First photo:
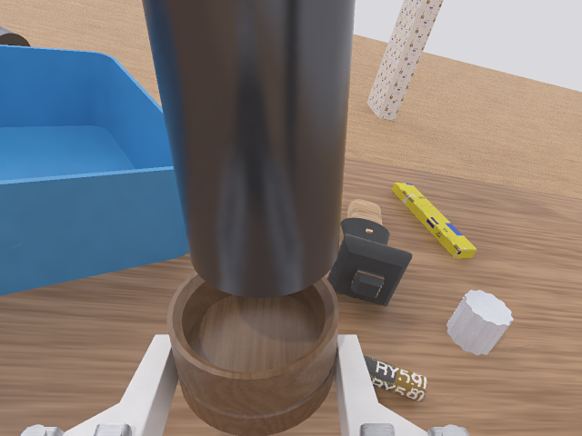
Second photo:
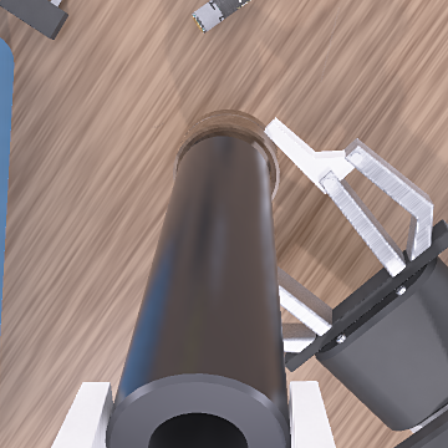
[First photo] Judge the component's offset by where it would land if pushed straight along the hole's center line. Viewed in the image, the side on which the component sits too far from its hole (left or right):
Right
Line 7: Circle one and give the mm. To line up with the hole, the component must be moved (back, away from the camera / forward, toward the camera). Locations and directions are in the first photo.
Forward, toward the camera, 3.0 mm
